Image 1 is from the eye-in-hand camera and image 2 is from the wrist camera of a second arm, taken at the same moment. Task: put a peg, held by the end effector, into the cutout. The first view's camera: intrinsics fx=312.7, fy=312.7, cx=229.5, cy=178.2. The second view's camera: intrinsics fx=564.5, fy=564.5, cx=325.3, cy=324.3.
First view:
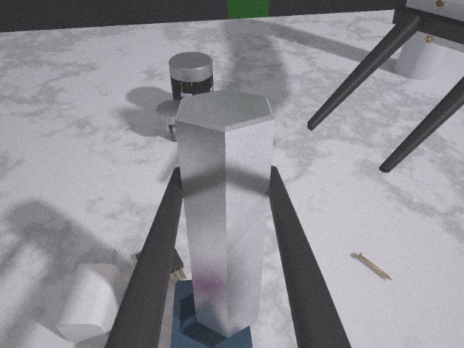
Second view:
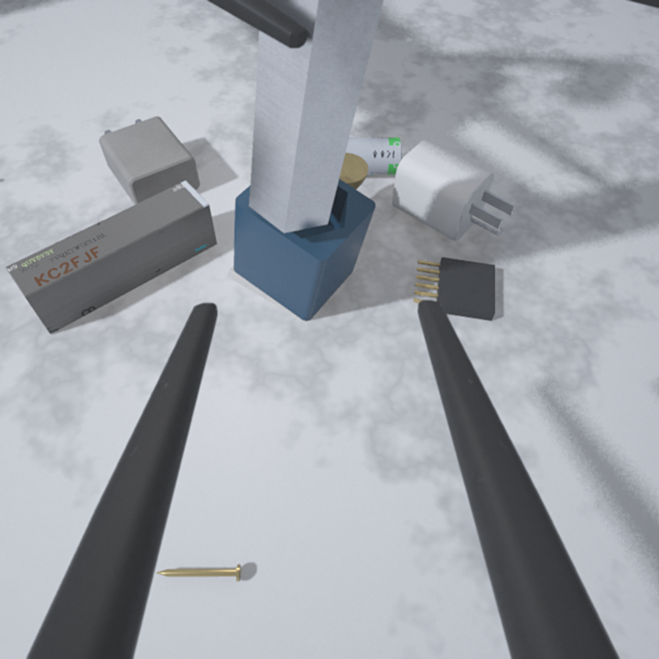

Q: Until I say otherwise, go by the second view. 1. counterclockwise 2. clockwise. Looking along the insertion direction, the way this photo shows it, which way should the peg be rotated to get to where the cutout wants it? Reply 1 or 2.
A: 1

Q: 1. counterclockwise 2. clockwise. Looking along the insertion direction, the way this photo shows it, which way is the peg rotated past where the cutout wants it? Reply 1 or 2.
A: 2

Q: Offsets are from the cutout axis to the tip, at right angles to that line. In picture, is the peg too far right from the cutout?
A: No

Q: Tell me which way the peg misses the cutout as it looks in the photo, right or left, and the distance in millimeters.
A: Left, 6.2 millimeters

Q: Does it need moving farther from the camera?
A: Yes.

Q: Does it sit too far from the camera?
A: No.
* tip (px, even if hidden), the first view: (227, 306)
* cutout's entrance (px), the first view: (210, 313)
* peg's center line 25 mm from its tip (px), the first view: (226, 276)
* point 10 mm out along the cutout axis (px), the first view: (209, 302)
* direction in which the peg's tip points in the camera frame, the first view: [0.00, 0.83, 0.56]
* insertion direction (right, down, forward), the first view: [0.00, 0.83, 0.56]
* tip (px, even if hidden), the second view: (292, 200)
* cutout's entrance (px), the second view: (307, 202)
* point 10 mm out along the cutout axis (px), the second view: (310, 186)
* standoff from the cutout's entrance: 8.1 mm
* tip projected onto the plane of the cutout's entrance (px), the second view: (290, 212)
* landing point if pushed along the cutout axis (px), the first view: (227, 314)

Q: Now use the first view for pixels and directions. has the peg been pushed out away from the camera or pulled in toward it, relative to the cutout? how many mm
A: pulled in toward the camera, 1.6 mm
